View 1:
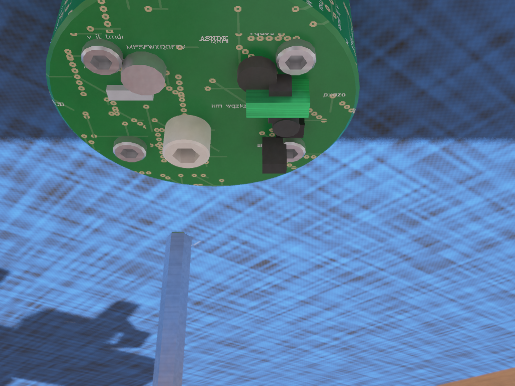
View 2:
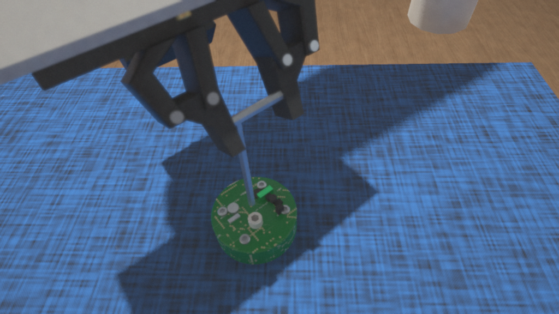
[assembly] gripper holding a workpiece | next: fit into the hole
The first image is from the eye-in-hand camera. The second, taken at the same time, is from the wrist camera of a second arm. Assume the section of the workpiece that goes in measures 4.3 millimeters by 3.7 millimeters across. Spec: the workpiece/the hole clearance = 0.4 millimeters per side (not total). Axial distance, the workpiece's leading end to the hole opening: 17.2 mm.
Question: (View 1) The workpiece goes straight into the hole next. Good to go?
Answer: Yes. It's lined up and straight, so guide it straight in.
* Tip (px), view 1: (179, 236)
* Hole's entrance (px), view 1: (186, 155)
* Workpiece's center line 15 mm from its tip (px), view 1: (172, 321)
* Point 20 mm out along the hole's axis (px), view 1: (177, 252)
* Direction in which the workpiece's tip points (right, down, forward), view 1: [0.00, -0.84, 0.54]
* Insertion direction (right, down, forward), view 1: [0.00, -0.84, 0.54]
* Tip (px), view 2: (251, 203)
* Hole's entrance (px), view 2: (254, 217)
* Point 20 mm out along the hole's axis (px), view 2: (251, 201)
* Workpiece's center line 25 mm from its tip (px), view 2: (247, 178)
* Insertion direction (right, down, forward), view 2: [0.03, 0.62, 0.78]
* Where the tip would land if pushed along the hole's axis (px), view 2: (254, 217)
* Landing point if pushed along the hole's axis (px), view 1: (186, 154)
